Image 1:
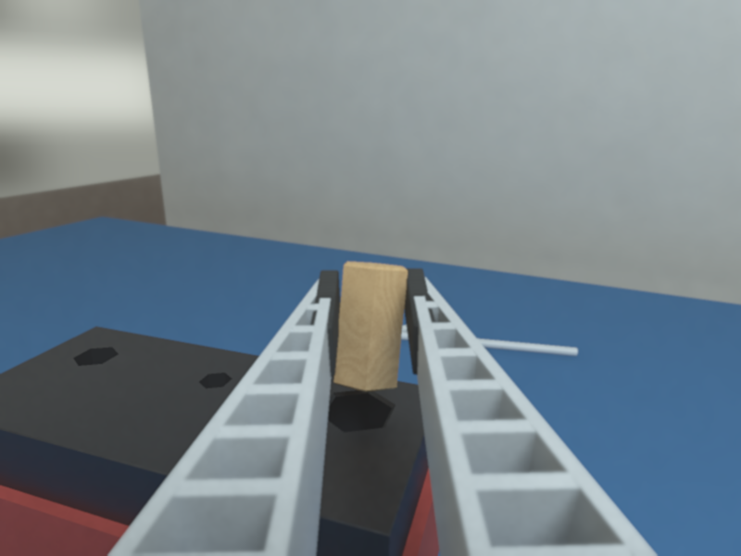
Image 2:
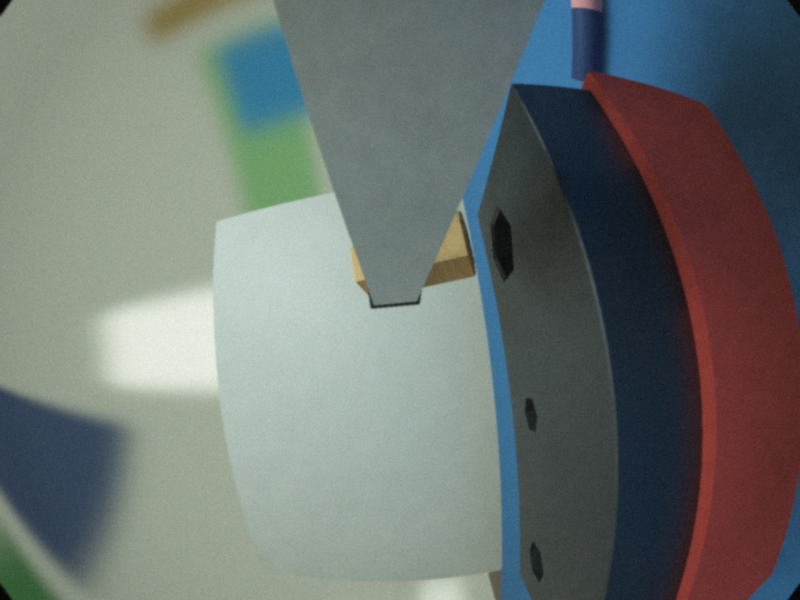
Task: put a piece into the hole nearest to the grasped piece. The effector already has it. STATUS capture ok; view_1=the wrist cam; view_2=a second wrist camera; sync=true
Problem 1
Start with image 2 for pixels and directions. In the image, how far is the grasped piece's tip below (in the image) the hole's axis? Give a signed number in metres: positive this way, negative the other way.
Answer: -0.0016

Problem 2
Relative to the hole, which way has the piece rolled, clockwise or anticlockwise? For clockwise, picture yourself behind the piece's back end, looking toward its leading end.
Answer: anticlockwise

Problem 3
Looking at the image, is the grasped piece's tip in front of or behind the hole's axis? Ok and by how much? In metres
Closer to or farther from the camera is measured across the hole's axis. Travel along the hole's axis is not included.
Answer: 0.0013 m behind

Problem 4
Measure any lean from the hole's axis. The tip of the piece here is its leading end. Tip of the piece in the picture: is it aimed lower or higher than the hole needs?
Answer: higher

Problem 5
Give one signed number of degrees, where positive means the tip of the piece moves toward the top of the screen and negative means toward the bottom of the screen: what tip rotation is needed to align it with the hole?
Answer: -6

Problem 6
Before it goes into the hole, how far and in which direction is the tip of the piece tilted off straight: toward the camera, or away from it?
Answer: 14° toward the camera

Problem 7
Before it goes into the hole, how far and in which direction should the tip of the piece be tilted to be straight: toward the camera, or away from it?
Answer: 14° away from the camera

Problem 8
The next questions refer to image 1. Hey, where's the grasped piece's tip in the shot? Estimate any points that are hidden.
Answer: (364, 381)

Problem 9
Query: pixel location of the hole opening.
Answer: (357, 409)

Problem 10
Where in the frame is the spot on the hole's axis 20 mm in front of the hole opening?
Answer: (358, 350)

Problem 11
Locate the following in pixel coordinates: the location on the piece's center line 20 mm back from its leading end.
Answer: (370, 315)

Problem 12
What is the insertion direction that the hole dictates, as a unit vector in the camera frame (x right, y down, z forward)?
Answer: [-0.02, 0.94, 0.33]

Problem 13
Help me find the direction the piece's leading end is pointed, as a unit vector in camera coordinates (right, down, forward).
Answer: [-0.09, 0.99, 0.08]

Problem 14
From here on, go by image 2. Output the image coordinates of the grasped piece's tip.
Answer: (469, 242)

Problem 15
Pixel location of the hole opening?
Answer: (501, 244)

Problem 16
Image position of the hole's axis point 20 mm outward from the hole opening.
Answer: (435, 251)

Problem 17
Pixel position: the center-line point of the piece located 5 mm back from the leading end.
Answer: (453, 245)

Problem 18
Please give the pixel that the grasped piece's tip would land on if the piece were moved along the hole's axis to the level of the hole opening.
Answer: (499, 239)

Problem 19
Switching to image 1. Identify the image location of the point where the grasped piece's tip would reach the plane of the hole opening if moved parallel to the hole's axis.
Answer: (364, 409)

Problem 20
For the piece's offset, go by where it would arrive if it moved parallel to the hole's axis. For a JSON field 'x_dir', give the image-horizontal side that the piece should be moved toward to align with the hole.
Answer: left
